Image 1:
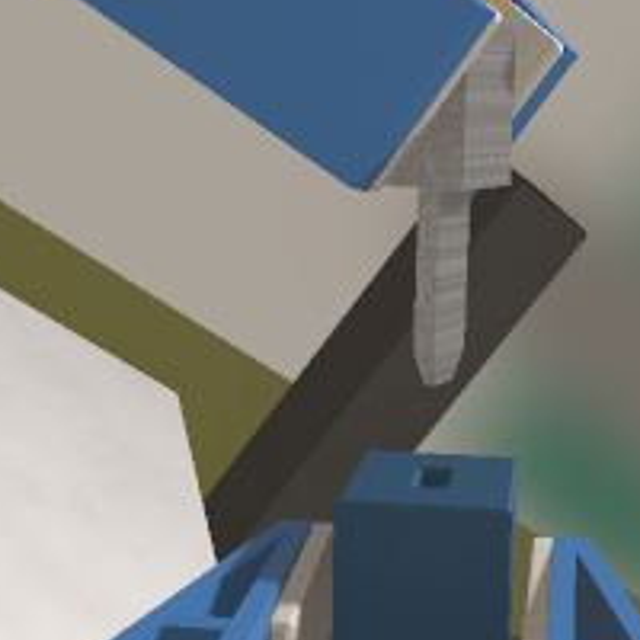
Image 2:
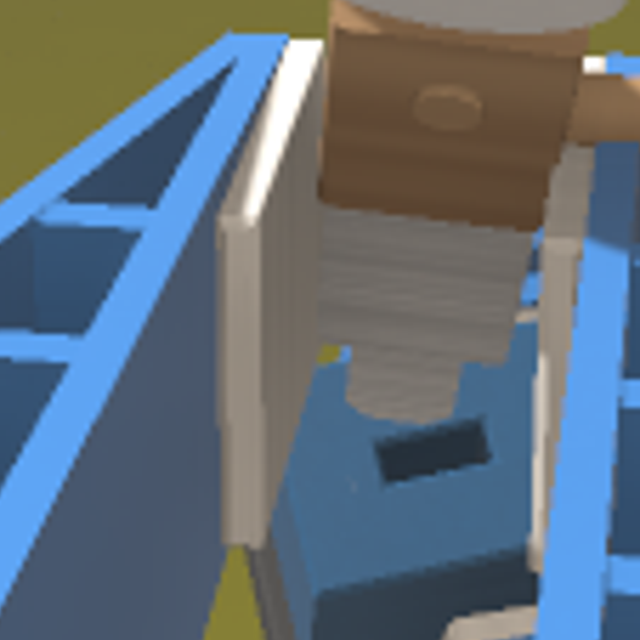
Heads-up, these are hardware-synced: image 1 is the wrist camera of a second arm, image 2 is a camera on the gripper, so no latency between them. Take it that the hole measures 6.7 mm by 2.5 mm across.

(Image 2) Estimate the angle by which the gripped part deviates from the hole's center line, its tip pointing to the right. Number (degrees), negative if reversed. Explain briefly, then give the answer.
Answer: Tip at (397, 412)
30 mm back along its center line: (434, 173)
If it were straight, that would be at (428, 175)
The difference has a component of 5.7 px to the right
At about 20.53 px/mm, that's 5.7 / 20.53 = 0.3 mm
Its rear end leans asin(0.3 / 30) = 1° that way, so its tip points to the left
Answer: -1
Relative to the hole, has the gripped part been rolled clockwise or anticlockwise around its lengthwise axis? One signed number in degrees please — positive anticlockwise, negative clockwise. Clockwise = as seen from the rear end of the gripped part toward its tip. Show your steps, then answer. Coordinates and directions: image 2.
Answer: Across its tip, its midline runs from (369, 408) to (426, 415)
Matched to the hole, that would run from (369, 418) to (425, 406)
So it's rolled about 20° clockwise
Answer: -20
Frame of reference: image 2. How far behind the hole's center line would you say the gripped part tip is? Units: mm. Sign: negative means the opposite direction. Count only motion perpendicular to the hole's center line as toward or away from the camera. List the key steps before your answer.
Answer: Image 2: tip at (397, 412), hole at (435, 452)
Image 1: tip at (438, 382), hole at (432, 477)
Let g be the gap along the axis, d the offset away from image 2's camera, and s the offset to the right in image 2
s ≈ -2.6 mm
In image 2 it looks 1.9 mm out along the axis: 0.37 g + 0.93 d + 0.02 s = 1.9
In image 1 it looks 8.4 mm out along the axis: 0.97 g - 0.11 d - 0.22 s = 8.4
Solving: g = 7.9 mm, d = -1.1 mm
Answer: -1.1
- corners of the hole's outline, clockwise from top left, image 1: (422, 467), (449, 468), (443, 487), (414, 486)
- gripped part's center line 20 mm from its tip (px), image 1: (446, 151)
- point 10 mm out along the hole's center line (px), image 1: (436, 365)
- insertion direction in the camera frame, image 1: [-0.03, 0.97, 0.23]
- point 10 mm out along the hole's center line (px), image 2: (446, 388)
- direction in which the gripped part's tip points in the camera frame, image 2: [-0.04, 0.55, 0.83]
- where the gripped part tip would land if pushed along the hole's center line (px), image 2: (391, 462)
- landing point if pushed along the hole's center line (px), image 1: (435, 469)
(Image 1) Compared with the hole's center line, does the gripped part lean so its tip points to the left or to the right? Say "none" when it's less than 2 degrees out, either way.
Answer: none
